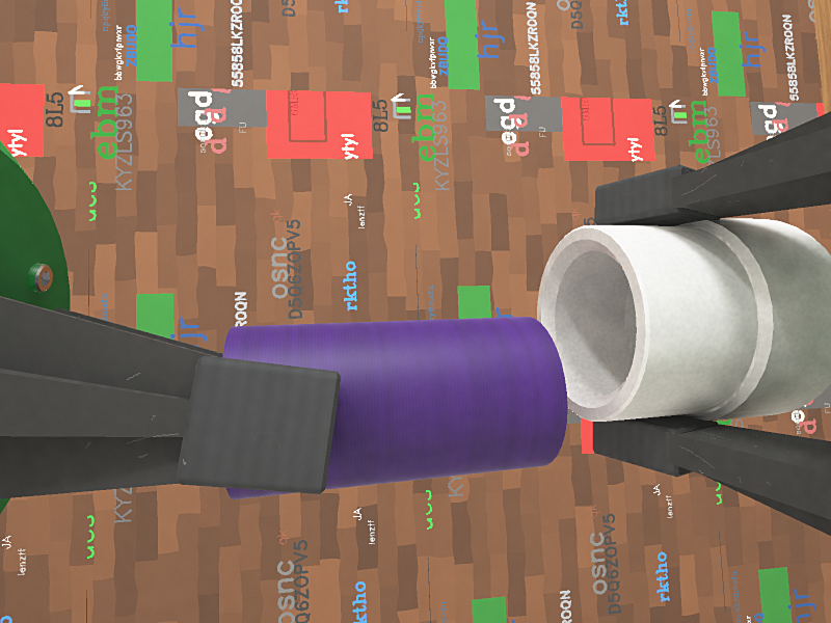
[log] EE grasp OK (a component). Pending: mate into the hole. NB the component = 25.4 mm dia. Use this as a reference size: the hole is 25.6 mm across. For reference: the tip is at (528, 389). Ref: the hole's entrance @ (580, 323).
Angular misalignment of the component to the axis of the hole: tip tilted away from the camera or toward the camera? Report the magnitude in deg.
0°

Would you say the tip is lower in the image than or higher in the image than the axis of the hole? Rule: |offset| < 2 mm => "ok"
lower

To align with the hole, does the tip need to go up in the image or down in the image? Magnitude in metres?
up, 0.0110 m

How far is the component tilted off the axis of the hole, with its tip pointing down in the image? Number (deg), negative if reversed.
0

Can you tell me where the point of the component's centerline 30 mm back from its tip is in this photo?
(354, 401)

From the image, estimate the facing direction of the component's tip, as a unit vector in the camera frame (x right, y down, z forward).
[0.98, -0.03, 0.22]

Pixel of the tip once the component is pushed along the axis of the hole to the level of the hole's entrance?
(582, 385)

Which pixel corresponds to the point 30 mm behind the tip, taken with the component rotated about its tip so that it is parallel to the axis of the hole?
(354, 401)
